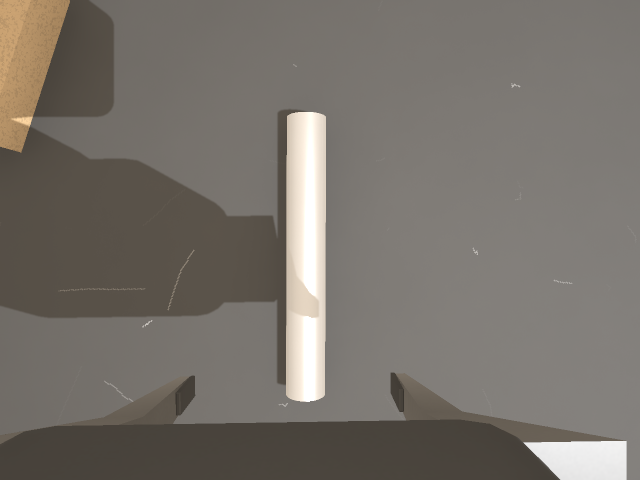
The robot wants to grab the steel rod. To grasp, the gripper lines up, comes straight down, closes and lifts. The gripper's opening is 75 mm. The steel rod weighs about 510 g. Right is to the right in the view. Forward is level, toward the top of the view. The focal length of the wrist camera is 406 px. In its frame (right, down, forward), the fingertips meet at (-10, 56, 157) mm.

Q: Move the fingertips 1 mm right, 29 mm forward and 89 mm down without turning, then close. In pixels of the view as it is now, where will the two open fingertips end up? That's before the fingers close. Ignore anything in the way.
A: (240, 283) and (365, 281)

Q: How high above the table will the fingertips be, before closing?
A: 4 mm

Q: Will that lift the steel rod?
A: Yes

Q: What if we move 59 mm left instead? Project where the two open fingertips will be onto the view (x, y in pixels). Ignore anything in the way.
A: (41, 386) and (237, 383)

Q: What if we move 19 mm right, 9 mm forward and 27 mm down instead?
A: (256, 342) and (422, 340)

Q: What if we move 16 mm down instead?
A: (206, 371) and (383, 368)

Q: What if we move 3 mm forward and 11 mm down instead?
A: (203, 368) and (385, 366)

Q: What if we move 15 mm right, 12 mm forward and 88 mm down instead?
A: (263, 311) and (388, 310)

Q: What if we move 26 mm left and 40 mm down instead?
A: (166, 355) and (322, 353)

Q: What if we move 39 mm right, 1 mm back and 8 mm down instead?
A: (297, 381) and (481, 378)
